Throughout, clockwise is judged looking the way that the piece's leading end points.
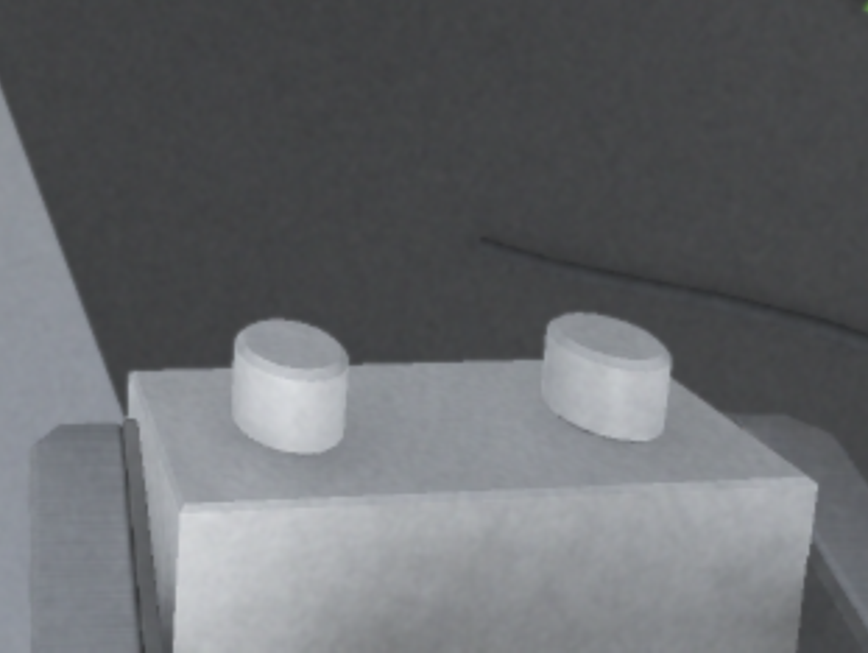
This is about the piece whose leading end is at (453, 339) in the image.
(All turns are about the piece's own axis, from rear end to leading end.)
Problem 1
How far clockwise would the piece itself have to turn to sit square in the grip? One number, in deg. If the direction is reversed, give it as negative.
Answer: -4
